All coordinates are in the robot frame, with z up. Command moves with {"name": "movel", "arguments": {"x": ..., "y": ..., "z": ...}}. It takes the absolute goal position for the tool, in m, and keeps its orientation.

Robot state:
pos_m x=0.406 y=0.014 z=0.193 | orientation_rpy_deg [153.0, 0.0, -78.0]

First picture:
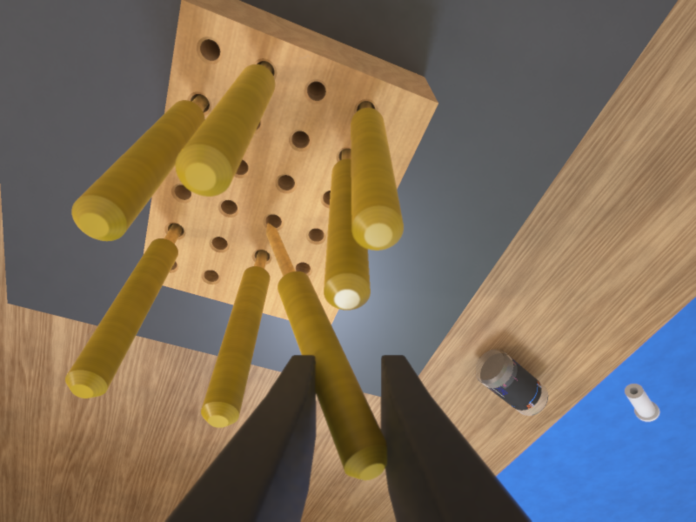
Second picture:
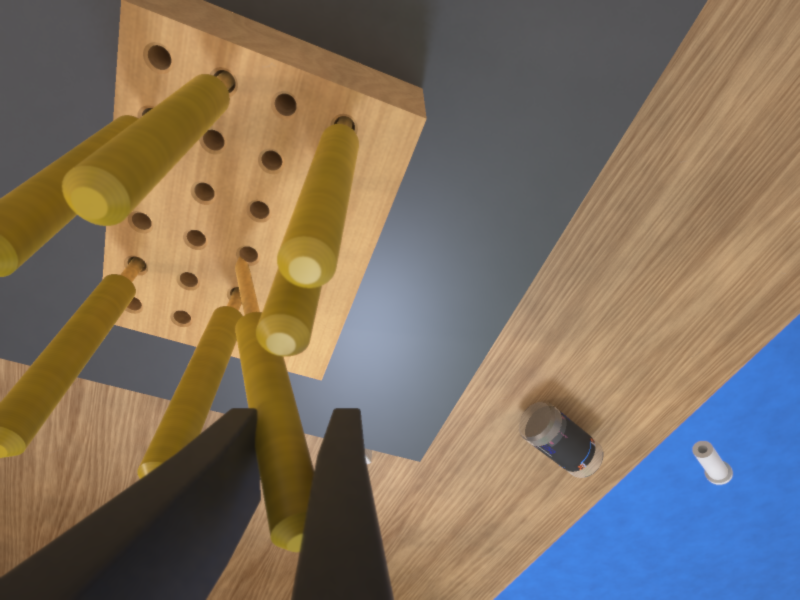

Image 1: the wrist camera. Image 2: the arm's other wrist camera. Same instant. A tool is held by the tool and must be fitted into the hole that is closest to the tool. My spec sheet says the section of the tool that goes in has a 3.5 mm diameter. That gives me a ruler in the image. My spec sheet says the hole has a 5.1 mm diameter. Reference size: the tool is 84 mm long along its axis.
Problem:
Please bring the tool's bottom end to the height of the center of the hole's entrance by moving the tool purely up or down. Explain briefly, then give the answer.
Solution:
Now at x=0.406 y=0.014 z=0.193
Move by x=0.000 y=0.000 z=-0.005
x: 0.406 + 0.000 = 0.406
y: 0.014 + 0.000 = 0.014
z: 0.193 - 0.005 = 0.188
Final answer: {"name": "movel", "arguments": {"x": 0.406, "y": 0.014, "z": 0.188}}

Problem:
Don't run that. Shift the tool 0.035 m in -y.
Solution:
{"name": "movel", "arguments": {"x": 0.406, "y": -0.021, "z": 0.193}}
